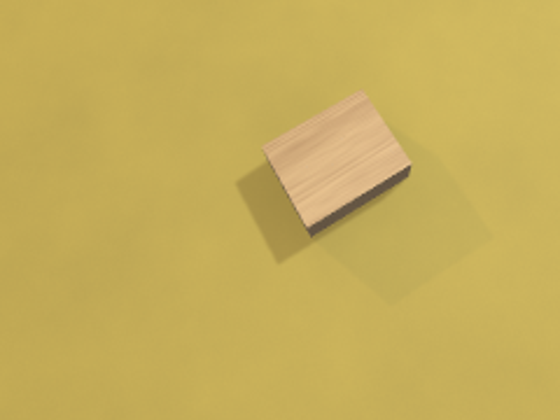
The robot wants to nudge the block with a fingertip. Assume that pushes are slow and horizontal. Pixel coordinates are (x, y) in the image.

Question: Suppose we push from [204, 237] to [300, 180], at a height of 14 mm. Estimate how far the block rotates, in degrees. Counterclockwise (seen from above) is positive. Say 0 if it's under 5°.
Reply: 0
